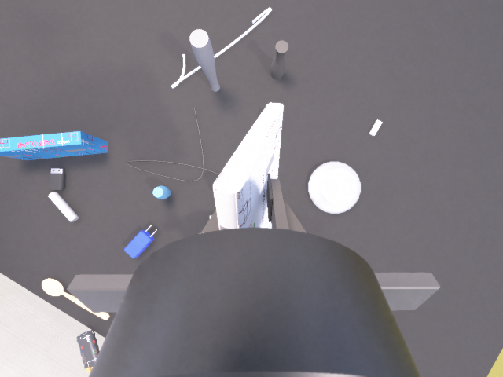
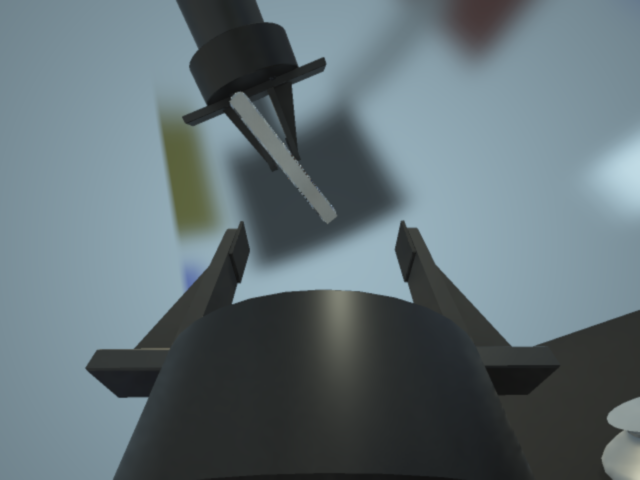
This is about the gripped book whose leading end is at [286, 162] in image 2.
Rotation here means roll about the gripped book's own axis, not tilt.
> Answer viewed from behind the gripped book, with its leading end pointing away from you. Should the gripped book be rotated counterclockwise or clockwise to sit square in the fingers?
counterclockwise
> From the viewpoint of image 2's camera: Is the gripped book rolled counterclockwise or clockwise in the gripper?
counterclockwise
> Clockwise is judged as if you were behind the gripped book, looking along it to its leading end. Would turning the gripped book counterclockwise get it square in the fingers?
yes
